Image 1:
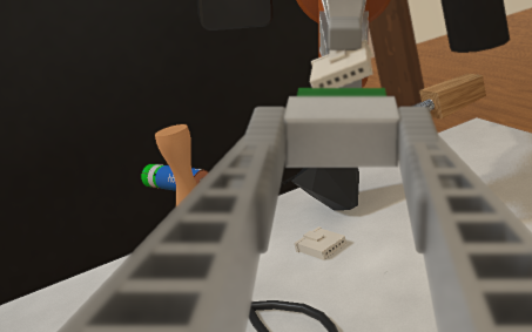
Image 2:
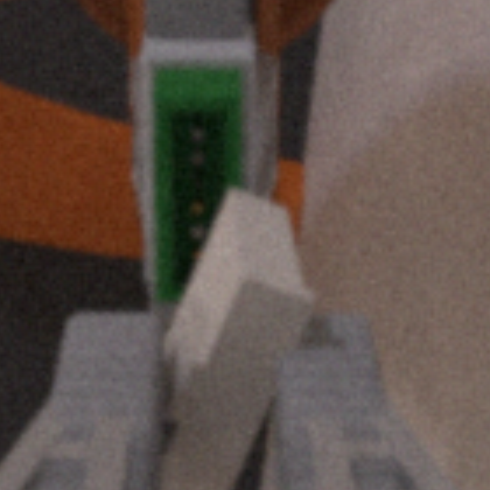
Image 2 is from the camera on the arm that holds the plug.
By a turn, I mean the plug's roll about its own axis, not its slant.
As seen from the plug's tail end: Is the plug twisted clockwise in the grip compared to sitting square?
yes
